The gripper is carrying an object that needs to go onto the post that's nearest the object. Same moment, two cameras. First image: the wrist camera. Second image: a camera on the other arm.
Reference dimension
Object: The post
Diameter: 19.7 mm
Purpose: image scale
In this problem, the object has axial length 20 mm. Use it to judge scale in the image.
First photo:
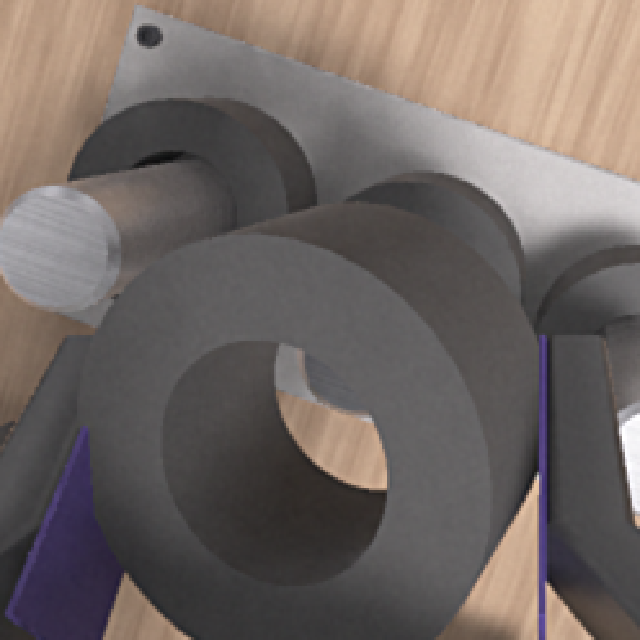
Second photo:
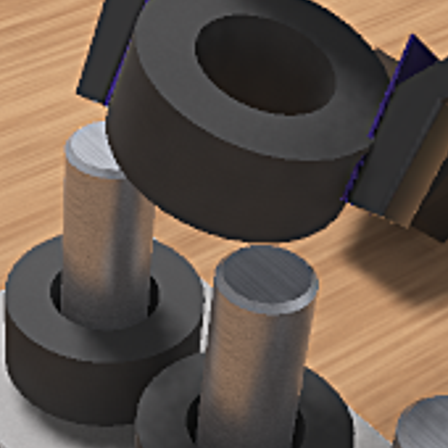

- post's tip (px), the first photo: (358, 358)
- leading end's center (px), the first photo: (366, 389)
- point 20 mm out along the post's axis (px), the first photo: (320, 407)
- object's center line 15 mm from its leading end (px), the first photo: (297, 443)
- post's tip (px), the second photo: (267, 273)
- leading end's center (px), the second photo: (229, 149)
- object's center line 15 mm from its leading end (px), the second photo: (256, 85)
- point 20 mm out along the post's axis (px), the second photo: (279, 188)
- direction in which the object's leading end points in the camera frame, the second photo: [-0.26, 0.64, 0.72]
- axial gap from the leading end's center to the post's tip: 2.83 cm
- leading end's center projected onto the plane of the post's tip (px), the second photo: (215, 271)
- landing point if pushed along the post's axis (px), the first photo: (411, 323)
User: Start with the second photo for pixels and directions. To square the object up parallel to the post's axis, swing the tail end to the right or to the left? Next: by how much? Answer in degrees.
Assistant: left, 13°
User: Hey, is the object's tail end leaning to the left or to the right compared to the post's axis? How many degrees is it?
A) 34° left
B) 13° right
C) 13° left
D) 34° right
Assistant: B
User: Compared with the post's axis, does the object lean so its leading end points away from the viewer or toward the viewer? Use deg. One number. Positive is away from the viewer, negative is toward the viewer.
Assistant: 5
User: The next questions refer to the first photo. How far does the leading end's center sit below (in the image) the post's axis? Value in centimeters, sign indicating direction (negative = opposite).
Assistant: -0.54
